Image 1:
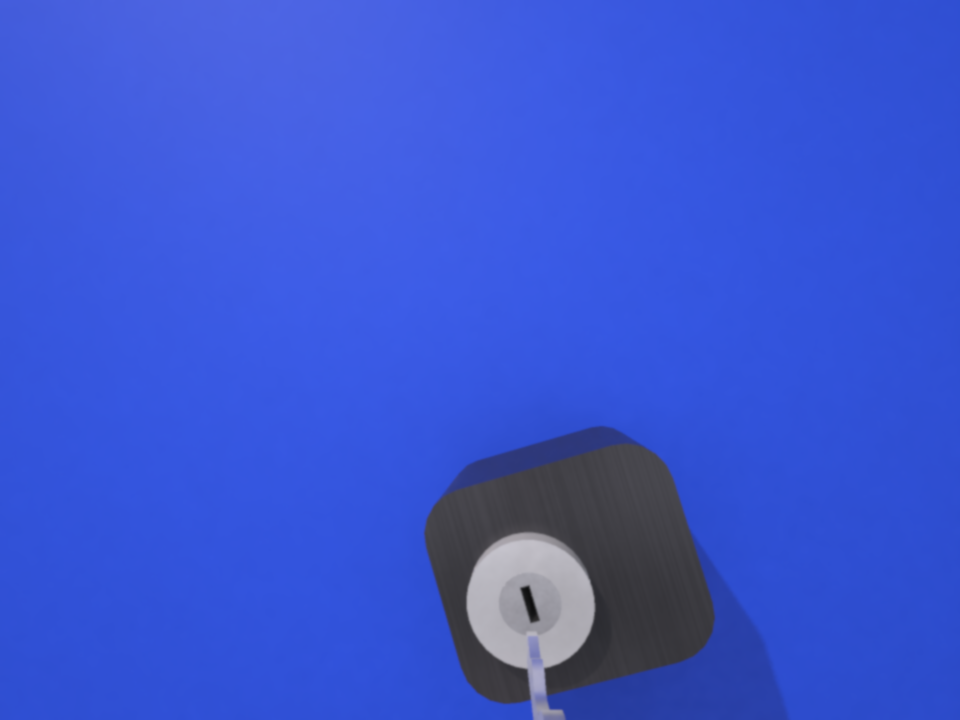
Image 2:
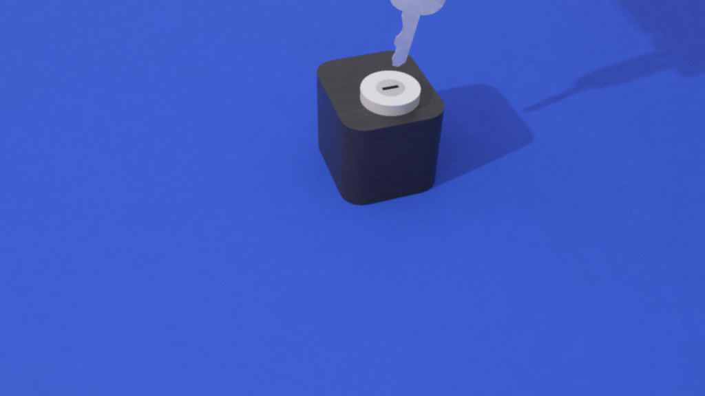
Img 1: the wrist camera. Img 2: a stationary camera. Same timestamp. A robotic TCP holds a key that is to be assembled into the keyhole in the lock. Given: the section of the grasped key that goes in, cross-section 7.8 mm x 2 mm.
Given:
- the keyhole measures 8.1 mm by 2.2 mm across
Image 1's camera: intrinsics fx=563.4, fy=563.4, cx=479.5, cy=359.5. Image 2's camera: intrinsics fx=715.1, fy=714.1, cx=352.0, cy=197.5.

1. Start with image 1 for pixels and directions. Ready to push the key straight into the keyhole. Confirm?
Not yet. Tilt the key's back end 6 deg left and 12 deg toward the camera, pivoting on its tip. Twist it 17 deg counterclockwise, as seen from its back end. Shift the key 2 mm toward the camera. Then slide it straight in.

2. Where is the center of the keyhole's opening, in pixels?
(529, 604)

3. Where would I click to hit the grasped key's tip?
(531, 636)

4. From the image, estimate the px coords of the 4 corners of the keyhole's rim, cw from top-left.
(519, 587), (529, 584), (540, 620), (530, 623)

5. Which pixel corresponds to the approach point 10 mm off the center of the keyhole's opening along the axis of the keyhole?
(529, 623)

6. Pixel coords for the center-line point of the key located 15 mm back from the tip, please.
(539, 694)

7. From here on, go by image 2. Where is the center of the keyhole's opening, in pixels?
(390, 87)

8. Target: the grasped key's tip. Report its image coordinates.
(395, 65)

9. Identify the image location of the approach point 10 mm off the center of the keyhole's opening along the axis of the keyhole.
(391, 69)

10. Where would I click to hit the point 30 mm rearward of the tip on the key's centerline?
(413, 4)

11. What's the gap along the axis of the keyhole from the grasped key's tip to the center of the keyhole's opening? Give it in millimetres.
12 mm

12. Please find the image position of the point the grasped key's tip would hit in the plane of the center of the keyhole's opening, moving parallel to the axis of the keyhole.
(393, 87)

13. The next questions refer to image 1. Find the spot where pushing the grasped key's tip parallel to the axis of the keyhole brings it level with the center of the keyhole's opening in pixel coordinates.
(531, 611)

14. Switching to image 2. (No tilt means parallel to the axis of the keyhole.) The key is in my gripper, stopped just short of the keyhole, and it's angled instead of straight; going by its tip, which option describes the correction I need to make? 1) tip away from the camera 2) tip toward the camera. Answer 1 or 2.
1

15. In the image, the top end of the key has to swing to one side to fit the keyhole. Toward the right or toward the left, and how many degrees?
Toward the left, 12°

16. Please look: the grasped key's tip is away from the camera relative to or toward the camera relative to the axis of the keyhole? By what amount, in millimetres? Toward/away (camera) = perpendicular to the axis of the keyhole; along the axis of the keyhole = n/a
Away, 1 mm
